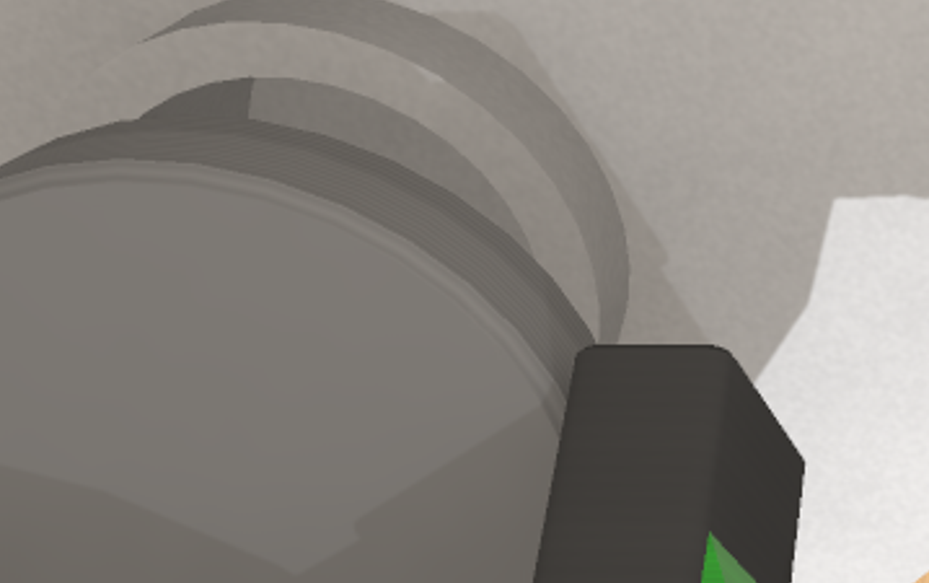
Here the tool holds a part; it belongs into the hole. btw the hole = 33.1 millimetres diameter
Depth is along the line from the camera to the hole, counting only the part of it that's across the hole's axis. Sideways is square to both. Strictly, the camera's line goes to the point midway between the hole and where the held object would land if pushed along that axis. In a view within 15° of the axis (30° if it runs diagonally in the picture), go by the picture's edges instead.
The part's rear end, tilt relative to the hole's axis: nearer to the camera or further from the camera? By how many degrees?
3 degrees nearer
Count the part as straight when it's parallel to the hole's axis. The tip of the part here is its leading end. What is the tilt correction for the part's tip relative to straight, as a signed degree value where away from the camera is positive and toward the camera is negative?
-3°
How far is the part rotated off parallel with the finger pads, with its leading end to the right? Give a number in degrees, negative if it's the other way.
-5
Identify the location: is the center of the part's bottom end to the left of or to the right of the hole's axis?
Right
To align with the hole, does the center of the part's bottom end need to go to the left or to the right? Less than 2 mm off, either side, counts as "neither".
Left
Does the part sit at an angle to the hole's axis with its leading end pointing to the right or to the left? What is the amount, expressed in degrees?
1 degree left
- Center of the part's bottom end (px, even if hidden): (374,328)
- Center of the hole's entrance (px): (321,285)
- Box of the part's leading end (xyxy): [192, 170, 551, 472]
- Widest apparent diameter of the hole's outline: 480 px
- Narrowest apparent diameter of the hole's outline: 362 px
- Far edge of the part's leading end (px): (272,432)
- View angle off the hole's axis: 37 degrees
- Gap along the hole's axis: 2.6 mm
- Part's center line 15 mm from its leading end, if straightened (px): (279,431)
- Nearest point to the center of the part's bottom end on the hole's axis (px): (305,300)
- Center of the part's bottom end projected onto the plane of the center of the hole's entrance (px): (388,312)
